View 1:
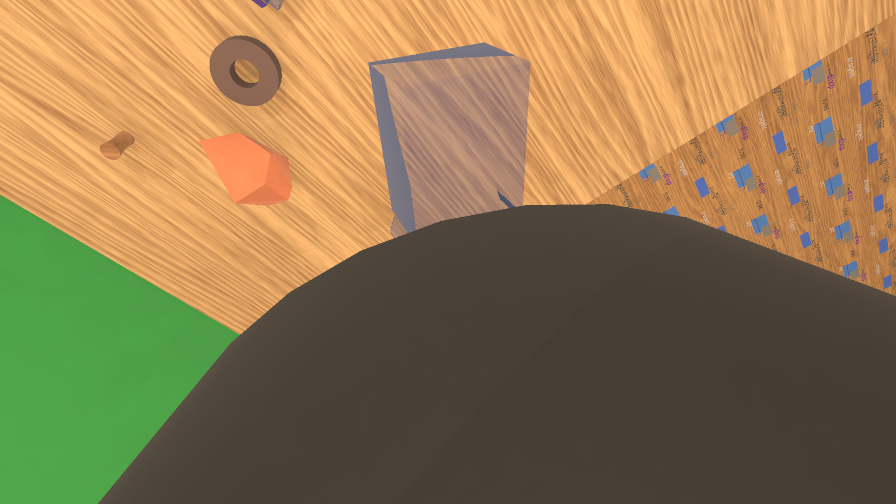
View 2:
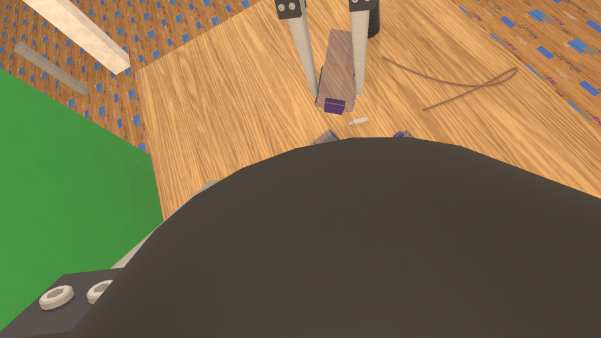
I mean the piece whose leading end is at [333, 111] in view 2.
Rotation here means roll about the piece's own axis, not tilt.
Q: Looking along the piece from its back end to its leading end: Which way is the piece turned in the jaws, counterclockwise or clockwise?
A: Counterclockwise

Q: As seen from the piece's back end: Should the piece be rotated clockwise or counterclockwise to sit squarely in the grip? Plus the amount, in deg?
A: 19° clockwise

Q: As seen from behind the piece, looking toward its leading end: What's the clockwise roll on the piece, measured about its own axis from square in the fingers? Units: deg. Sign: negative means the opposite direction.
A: -19
